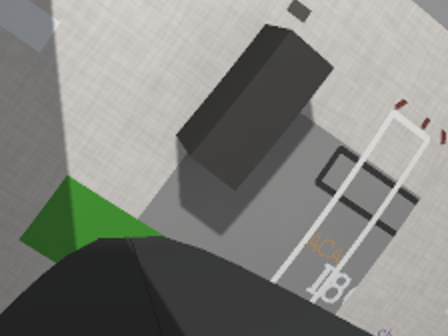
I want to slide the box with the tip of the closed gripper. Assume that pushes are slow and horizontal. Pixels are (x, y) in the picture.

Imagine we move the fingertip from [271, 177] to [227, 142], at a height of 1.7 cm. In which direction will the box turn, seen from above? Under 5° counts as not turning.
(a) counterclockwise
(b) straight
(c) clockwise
c
